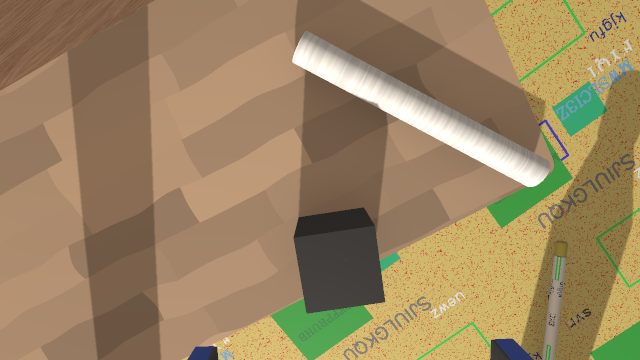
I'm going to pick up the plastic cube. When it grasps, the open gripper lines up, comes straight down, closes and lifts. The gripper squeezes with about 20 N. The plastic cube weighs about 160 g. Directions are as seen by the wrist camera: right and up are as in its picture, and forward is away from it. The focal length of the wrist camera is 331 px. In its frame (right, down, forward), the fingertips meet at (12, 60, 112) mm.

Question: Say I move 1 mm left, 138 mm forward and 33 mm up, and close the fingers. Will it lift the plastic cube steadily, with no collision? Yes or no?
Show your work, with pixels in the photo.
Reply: Open fingertips: (273, 217) and (395, 214)
Their height above the table: 29 mm
Way in: clear.
The fingers overlap it by 27 mm from their tips.
They meet a corner or a slope.
That's too steep for friction to hold.
Answer: No

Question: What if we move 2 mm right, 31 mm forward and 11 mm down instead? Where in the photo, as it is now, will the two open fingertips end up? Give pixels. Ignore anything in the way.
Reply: (246, 347) and (458, 342)

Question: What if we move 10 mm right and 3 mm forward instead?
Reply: (251, 355) and (515, 348)

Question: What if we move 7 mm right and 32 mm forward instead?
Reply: (257, 320) and (468, 315)

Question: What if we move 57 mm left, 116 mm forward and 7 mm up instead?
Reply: (187, 258) and (320, 254)

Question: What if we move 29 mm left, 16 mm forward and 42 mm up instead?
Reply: (157, 229) and (394, 223)

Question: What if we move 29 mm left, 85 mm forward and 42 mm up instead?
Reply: (214, 211) and (368, 207)
